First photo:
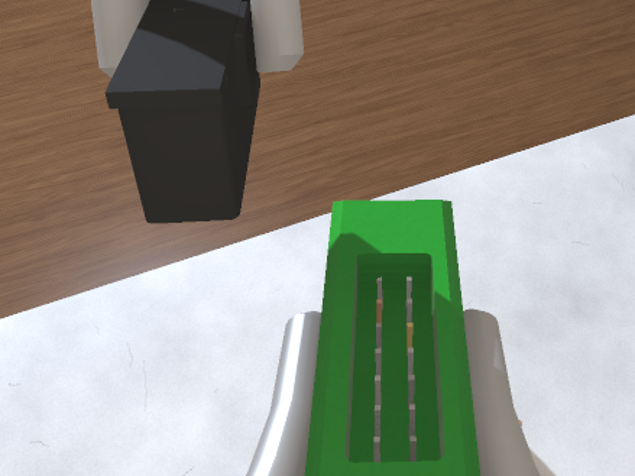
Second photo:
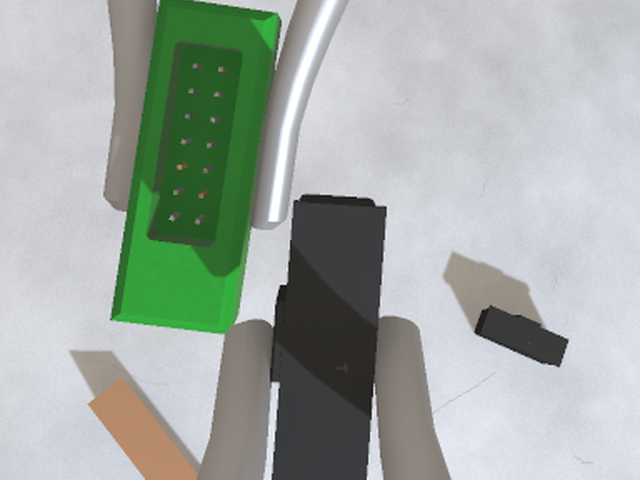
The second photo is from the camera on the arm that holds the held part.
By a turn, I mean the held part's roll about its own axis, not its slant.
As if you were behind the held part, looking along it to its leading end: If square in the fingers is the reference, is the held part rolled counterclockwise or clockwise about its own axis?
Clockwise
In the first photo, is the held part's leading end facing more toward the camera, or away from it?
Away
